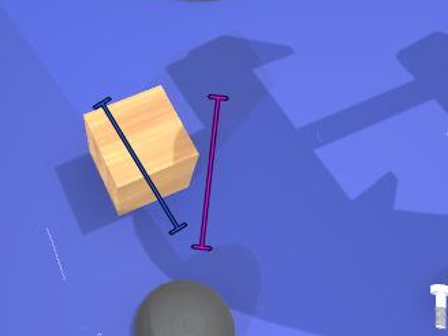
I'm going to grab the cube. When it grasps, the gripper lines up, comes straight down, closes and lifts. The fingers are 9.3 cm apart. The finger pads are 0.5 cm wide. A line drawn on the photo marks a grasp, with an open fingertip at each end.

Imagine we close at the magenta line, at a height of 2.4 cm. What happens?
The fingers miss it, and close on air.
